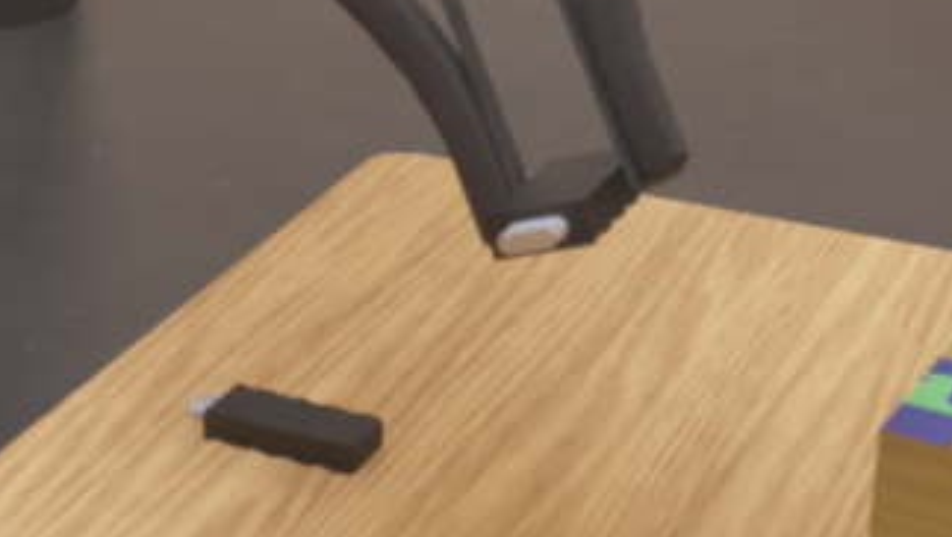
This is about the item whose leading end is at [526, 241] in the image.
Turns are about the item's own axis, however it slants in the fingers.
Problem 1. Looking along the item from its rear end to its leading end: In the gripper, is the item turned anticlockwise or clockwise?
Anticlockwise
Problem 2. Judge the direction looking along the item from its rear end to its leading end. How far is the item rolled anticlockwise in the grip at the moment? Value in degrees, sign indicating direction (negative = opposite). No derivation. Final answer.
+14
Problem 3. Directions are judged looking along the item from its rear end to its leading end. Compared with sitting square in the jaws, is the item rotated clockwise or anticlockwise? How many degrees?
Anticlockwise, 14 deg
